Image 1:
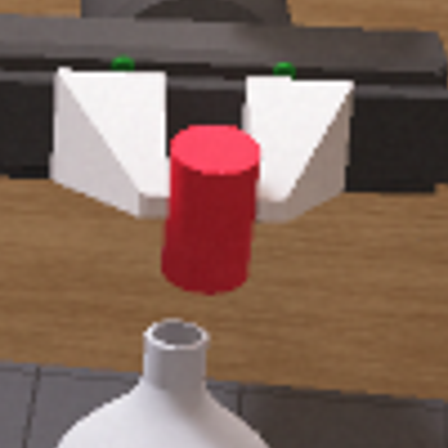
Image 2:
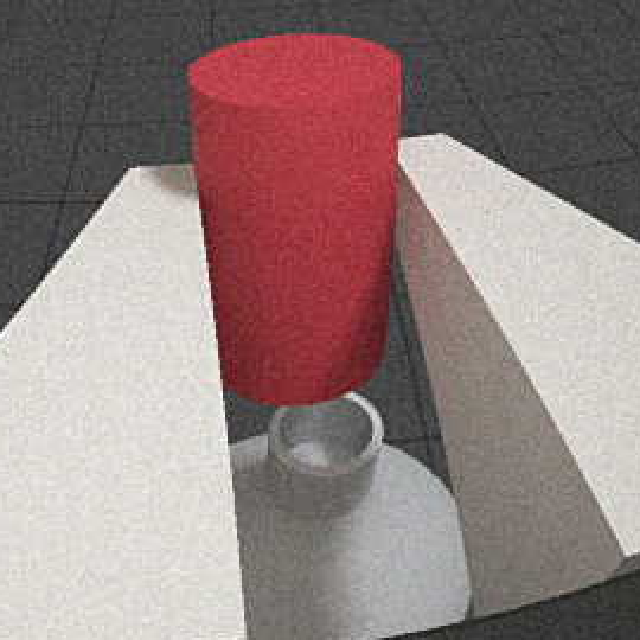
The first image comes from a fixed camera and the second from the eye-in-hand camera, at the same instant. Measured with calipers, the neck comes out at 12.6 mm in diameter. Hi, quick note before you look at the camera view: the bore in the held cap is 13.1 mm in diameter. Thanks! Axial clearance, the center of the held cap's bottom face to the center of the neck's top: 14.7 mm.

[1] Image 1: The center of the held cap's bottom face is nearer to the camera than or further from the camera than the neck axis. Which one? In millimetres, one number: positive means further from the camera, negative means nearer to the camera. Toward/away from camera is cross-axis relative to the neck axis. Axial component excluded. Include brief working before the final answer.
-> Image 1: lower end at [204, 270], neck at [177, 334]
Image 2: lower end at [294, 348], neck at [326, 429]
Let g be the gap along the axis, d the offset away from image 1's camera, and s the offset to the right in image 1
s ≈ 4.4 mm
In image 1 it looks 13.4 mm out along the axis: 0.89 g + 0.46 d = 13.4
In image 2 it looks 7.7 mm out along the axis: 0.61 g - 0.78 d - 0.16 s = 7.7
Solving: g = 14.7 mm, d = 0.7 mm
=> +0.7

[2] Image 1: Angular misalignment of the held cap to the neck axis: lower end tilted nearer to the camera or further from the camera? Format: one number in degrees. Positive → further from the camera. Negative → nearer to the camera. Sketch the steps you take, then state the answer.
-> Lower end at [204, 270]
20 mm back along its center line: [212, 187]
If it were straight, that would be at [211, 180]
The difference has a component of 6.1 px nearer to the camera
At about 2.13 px/mm, that's 6.1 / 2.13 = 2.9 mm
Its back end leans asin(2.9 / 20) = 8° that way, so its lower end points further from the camera
=> +8

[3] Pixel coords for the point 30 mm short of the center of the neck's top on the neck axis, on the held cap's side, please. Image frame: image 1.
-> [187, 202]

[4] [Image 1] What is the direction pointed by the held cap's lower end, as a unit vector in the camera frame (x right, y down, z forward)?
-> [0.00, 0.81, 0.59]

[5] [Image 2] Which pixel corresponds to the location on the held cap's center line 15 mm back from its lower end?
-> [296, 217]

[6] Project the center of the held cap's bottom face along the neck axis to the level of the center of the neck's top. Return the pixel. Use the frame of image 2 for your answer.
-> [286, 436]

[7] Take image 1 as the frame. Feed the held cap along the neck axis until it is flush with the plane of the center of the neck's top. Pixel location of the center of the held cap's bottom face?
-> [198, 334]

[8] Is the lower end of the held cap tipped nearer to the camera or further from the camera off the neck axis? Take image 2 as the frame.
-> Nearer
